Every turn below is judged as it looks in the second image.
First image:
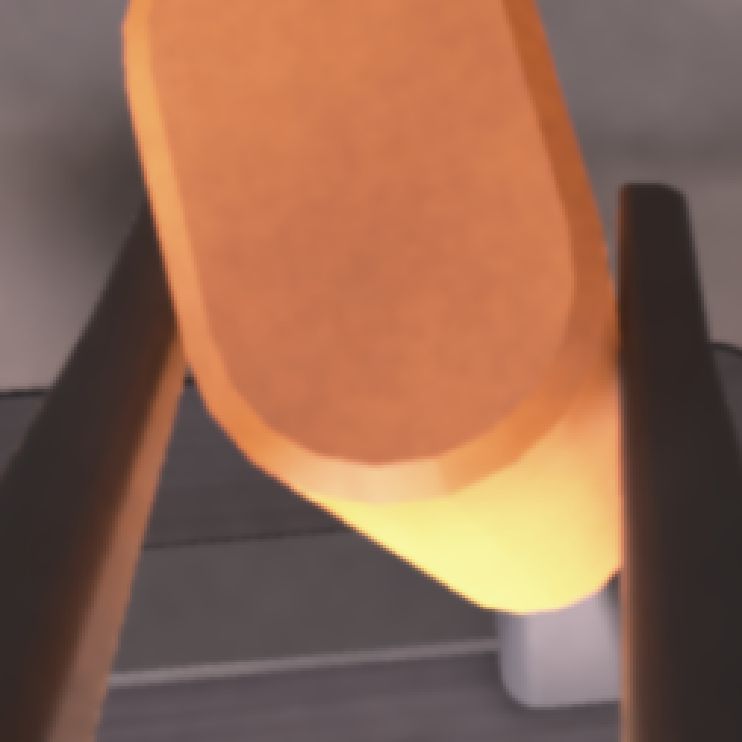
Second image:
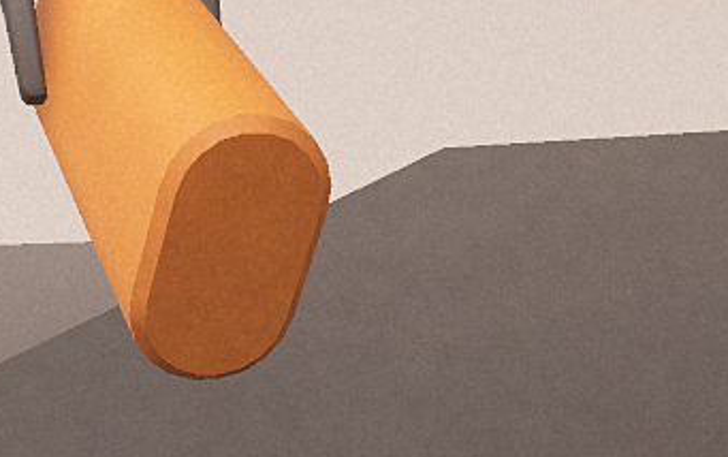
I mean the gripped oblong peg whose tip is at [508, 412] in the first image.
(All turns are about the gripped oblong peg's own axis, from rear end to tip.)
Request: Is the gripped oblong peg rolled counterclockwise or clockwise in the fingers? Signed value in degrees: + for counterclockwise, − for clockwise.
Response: -18
